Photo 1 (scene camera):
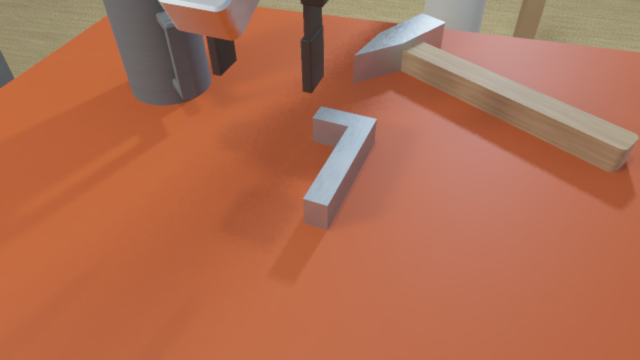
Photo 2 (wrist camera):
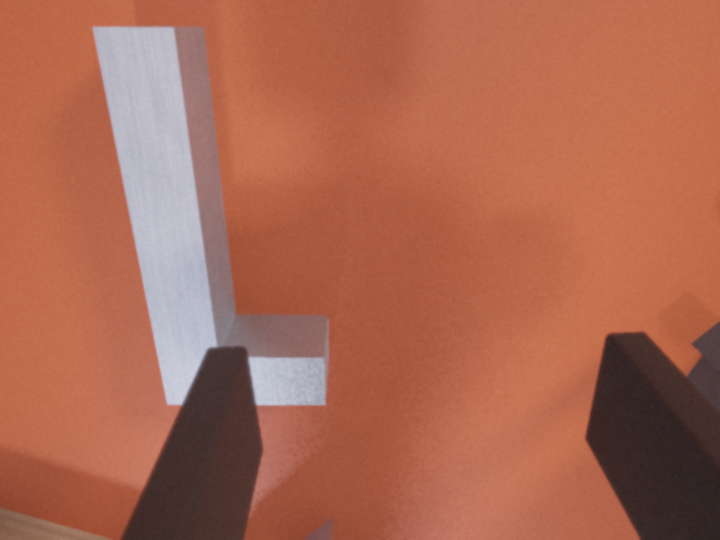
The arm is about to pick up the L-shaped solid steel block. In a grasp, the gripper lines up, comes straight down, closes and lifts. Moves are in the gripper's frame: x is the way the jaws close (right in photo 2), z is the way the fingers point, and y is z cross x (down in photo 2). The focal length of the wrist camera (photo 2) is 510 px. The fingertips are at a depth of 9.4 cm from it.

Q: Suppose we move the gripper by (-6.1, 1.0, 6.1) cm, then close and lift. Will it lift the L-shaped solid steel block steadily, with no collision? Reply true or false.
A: true

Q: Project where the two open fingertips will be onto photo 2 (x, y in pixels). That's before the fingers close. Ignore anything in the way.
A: (95, 298) and (300, 290)

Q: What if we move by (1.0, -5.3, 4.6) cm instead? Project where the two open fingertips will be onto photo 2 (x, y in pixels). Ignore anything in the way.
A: (310, 71) and (592, 60)

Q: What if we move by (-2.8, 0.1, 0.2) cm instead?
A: (115, 403) and (441, 391)

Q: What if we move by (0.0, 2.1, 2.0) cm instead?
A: (282, 413) and (543, 403)

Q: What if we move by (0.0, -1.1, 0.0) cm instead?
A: (248, 353) and (603, 340)
